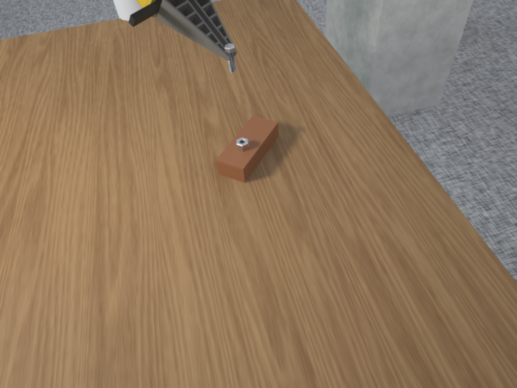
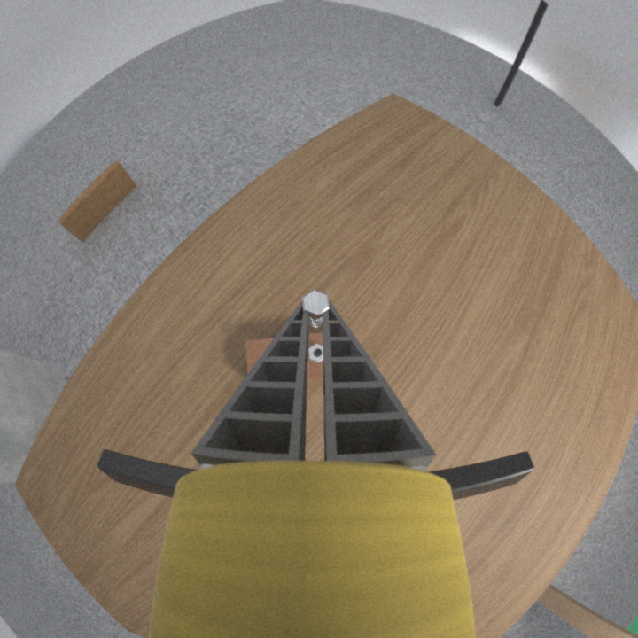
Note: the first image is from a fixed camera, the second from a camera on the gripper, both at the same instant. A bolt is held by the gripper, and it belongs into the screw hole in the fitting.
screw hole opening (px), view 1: (242,141)
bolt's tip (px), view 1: (232,71)
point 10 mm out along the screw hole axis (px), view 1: (241,134)
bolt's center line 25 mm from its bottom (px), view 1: (229,46)
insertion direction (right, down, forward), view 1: [0.07, 0.66, 0.75]
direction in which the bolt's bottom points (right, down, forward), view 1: [0.07, 0.66, 0.75]
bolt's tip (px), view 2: (316,321)
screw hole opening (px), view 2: (317,352)
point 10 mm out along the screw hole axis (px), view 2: (317,350)
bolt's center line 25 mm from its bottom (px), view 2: (315,303)
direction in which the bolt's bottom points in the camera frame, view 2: [0.00, 0.27, 0.96]
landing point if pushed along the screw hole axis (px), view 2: (317,352)
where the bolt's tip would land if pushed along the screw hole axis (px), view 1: (242,141)

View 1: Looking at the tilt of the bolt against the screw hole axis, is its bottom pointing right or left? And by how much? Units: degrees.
0 deg

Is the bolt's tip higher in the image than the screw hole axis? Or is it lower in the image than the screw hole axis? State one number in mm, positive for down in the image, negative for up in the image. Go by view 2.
0
